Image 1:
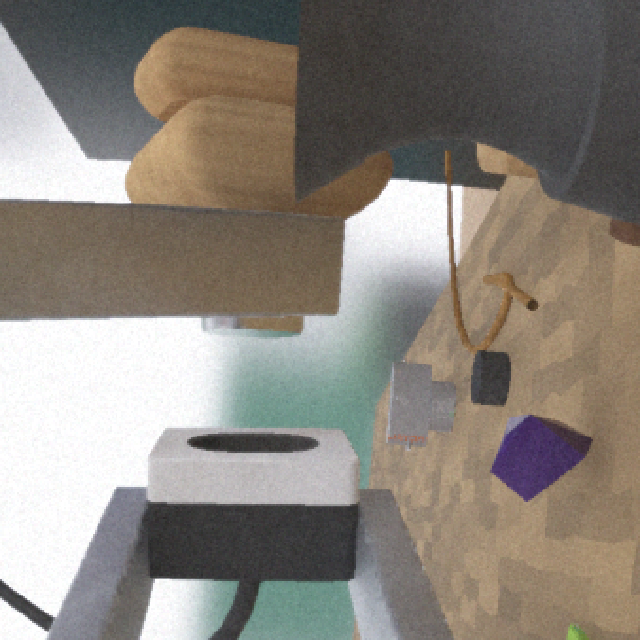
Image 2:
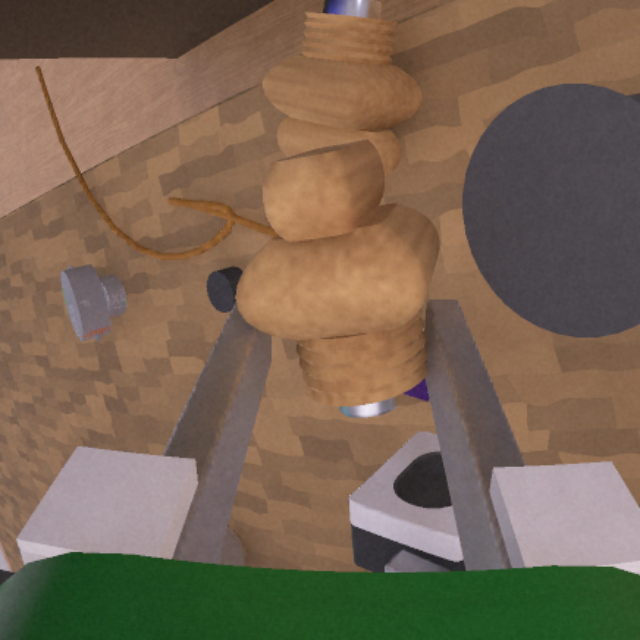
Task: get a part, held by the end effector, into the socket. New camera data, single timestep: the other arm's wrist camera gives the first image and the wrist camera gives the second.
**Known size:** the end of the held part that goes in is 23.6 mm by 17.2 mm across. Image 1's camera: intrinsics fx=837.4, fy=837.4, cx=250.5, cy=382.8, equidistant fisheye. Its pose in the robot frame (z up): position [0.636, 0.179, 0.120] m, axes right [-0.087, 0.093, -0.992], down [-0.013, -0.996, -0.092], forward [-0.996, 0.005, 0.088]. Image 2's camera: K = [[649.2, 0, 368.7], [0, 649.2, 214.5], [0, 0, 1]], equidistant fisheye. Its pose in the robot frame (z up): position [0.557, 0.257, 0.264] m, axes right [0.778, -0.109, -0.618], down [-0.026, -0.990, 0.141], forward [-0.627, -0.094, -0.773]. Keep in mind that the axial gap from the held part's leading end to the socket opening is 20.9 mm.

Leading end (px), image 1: (251, 333)
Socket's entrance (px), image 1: (253, 442)
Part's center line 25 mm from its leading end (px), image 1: (252, 225)
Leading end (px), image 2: (372, 398)
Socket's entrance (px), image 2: (438, 478)
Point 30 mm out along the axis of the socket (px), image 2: (438, 383)
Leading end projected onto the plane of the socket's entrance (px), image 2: (376, 460)
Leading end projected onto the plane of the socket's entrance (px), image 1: (250, 425)
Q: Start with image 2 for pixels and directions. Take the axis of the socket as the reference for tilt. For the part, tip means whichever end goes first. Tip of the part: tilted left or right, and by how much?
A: Right by 8°
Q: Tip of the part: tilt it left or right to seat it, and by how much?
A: Left by 8°
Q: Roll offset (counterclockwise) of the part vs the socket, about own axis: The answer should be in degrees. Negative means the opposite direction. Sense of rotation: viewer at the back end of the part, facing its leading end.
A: 23
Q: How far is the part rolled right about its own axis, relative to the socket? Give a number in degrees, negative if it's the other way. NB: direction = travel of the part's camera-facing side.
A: 23
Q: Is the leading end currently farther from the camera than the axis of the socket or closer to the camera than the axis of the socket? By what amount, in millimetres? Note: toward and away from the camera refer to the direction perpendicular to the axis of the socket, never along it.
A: 9 mm farther
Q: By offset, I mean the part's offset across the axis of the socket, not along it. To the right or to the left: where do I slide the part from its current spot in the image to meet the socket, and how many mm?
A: To the right, 17 mm
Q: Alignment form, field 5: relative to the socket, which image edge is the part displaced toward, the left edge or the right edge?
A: Left edge
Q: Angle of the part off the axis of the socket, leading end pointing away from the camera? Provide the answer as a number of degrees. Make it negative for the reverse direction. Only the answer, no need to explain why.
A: -5
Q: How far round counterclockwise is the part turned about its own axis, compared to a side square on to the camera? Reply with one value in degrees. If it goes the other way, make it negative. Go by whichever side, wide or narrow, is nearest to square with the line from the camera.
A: -14
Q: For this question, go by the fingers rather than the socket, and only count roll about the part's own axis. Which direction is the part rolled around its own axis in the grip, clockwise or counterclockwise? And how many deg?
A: 11° clockwise
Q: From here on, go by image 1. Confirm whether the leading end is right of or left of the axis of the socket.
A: Left
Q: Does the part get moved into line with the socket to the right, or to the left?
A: right
